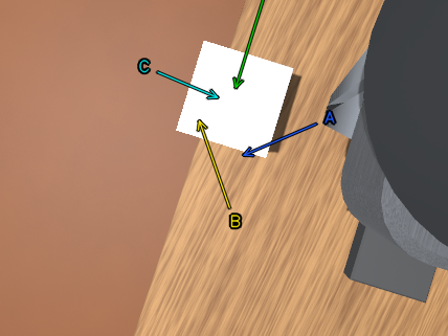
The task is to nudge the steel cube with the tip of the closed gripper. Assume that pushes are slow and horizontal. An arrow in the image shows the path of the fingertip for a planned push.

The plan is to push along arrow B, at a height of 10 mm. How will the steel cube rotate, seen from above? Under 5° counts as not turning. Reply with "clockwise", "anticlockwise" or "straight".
clockwise
